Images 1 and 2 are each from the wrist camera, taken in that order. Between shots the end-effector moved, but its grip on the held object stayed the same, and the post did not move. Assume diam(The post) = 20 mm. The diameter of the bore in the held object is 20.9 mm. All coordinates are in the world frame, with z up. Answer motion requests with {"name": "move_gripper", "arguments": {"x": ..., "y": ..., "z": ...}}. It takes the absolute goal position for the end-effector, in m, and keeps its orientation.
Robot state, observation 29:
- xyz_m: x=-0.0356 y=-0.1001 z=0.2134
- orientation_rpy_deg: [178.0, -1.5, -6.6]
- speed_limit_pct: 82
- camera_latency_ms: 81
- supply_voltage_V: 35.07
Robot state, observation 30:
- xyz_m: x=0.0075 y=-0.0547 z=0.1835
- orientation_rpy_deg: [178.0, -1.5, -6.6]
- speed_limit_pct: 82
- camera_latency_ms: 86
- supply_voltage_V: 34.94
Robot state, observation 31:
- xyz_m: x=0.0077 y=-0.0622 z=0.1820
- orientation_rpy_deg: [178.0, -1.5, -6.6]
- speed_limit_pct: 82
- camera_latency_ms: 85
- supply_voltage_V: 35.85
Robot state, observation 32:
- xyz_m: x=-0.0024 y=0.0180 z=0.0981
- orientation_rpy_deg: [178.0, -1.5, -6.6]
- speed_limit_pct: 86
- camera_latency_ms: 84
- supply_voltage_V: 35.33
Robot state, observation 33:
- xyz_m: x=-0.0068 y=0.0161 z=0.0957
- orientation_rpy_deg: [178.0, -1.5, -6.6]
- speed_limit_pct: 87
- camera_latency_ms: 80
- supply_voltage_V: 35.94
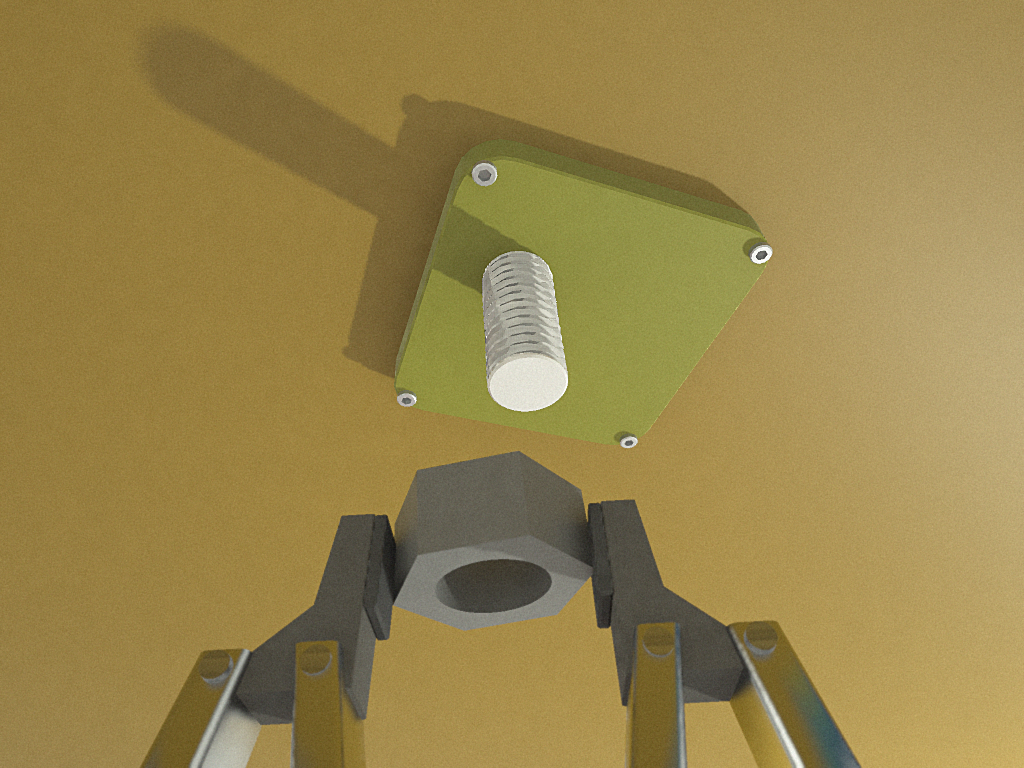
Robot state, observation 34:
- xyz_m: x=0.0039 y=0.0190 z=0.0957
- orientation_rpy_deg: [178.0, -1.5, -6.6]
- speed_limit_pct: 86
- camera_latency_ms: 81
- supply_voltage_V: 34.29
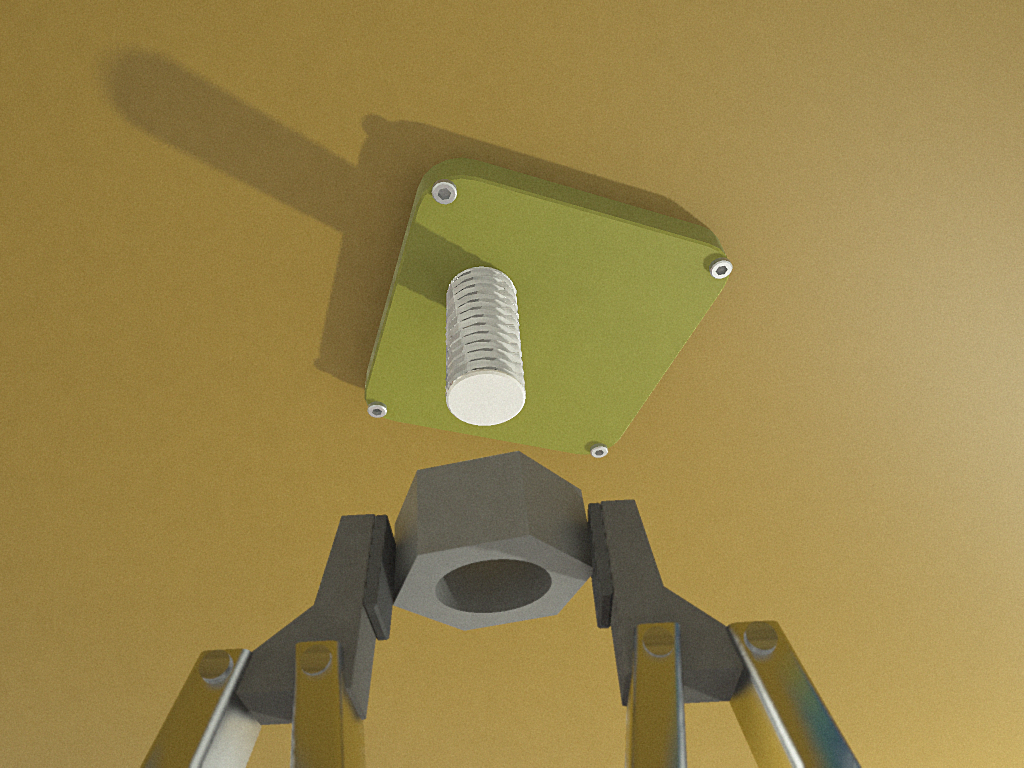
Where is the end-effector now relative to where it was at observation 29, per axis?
x=0.0395 y=0.1191 z=-0.1177

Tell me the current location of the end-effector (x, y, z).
x=0.0039 y=0.0190 z=0.0957

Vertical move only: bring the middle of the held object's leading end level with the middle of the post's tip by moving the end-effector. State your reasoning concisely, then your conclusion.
Now at x=0.0039 y=0.0190 z=0.0957
Move by x=0.0000 y=0.0000 z=-0.0375
x: 0.0039 + 0.0000 = 0.0039
y: 0.0190 + 0.0000 = 0.0190
z: 0.0957 - 0.0375 = 0.0582
=> {"name": "move_gripper", "arguments": {"x": 0.0039, "y": 0.0190, "z": 0.0582}}

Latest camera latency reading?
81 ms
